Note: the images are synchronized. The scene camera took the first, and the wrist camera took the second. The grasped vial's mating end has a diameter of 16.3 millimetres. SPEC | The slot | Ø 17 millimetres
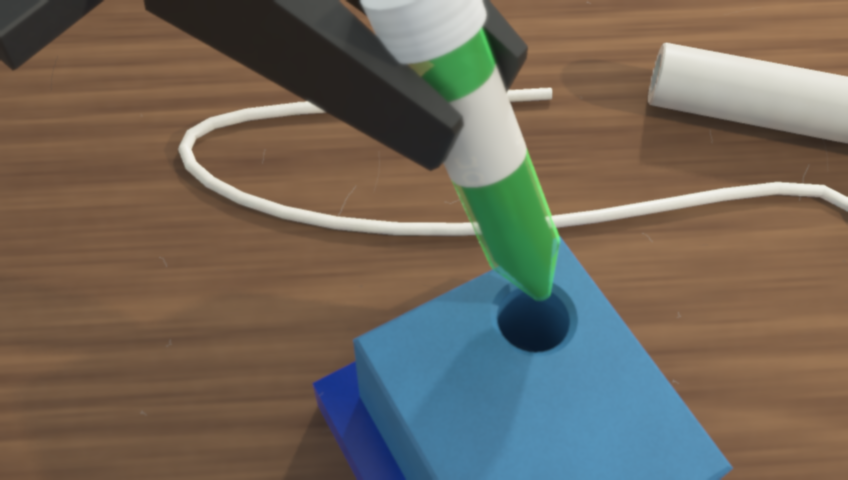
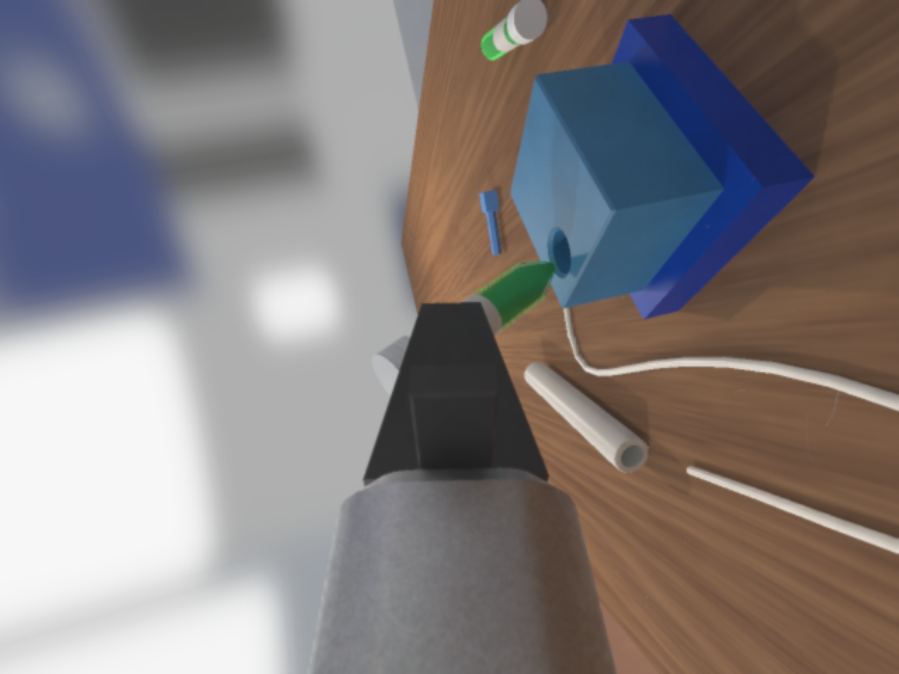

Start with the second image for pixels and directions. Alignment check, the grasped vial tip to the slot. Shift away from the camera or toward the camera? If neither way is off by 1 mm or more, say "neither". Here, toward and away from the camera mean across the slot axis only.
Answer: Toward
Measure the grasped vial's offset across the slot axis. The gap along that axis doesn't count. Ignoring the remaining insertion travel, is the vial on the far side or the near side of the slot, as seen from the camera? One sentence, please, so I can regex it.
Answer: It is on the far side.
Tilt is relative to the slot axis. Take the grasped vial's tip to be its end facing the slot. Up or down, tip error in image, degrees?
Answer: Up 17°
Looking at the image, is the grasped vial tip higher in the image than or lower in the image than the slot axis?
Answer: Lower
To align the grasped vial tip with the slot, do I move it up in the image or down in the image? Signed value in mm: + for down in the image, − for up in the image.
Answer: -4.3
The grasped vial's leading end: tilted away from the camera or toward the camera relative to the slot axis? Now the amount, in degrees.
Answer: Away, 24°
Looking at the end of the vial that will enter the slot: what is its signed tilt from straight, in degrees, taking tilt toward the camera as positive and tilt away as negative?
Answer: -24°
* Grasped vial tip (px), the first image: x=541, y=294
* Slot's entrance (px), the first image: x=534, y=315
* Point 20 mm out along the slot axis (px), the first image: x=546, y=274
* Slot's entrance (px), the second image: x=558, y=252
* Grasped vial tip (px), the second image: x=552, y=265
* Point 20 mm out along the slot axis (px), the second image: x=509, y=263
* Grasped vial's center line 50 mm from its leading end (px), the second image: x=463, y=330
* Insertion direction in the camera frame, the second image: [0.96, -0.22, 0.15]
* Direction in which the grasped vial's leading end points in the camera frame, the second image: [0.71, -0.51, 0.48]
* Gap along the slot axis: 2.8 mm
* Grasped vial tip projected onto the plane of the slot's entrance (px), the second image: x=558, y=264
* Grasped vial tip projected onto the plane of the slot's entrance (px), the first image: x=540, y=299
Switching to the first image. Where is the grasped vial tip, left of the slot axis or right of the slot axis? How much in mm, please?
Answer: Right, 0.2 mm
